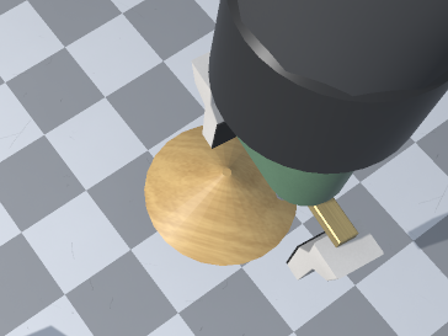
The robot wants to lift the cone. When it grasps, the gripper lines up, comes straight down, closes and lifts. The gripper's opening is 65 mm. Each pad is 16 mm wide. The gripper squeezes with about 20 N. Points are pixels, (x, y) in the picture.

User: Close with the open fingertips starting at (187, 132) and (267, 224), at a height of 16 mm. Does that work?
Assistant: No
